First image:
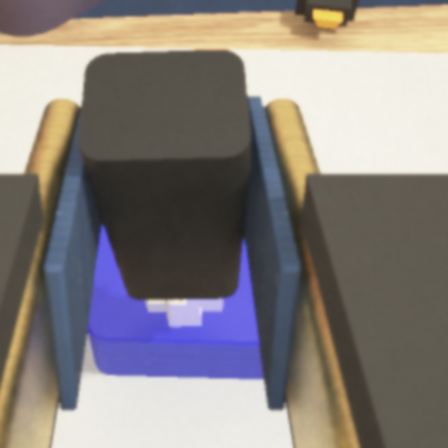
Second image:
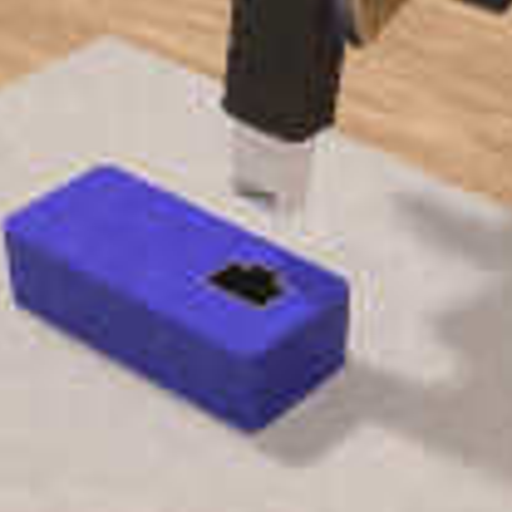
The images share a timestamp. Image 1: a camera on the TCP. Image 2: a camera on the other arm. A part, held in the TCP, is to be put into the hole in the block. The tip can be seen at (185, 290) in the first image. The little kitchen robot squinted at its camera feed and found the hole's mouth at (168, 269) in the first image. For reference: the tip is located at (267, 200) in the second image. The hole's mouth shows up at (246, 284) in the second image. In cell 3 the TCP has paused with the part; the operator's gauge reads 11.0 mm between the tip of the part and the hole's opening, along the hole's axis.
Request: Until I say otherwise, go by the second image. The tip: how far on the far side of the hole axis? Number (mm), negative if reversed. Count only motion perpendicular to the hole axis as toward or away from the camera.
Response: 8.8
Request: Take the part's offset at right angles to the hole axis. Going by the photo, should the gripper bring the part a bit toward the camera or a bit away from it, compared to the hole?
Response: A bit toward the camera, 8.8 mm.
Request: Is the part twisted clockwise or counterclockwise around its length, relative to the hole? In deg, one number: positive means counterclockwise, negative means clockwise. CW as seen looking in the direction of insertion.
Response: 2
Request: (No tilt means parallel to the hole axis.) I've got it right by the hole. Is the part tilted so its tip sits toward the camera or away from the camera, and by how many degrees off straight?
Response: Tip toward the camera, 4°
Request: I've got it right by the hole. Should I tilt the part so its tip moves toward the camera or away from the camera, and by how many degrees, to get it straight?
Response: Tip away from the camera, 4°
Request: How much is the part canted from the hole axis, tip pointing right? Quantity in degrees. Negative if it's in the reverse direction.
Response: -7
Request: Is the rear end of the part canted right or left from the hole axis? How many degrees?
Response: Right, 7°
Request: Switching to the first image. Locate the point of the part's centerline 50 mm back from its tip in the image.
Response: (167, 134)
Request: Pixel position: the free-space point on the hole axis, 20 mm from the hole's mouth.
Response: (167, 210)
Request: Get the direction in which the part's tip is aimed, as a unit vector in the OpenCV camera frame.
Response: [0.05, 0.60, 0.80]
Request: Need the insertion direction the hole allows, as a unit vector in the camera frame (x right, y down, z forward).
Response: [0.00, 0.70, 0.71]
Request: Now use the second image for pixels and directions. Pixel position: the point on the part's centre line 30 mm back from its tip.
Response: (288, 30)
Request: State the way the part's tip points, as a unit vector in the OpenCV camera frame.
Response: [-0.16, 0.78, 0.61]
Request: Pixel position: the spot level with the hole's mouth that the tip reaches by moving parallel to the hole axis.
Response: (267, 254)
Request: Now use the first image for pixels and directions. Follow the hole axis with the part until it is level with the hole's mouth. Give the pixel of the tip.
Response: (184, 319)
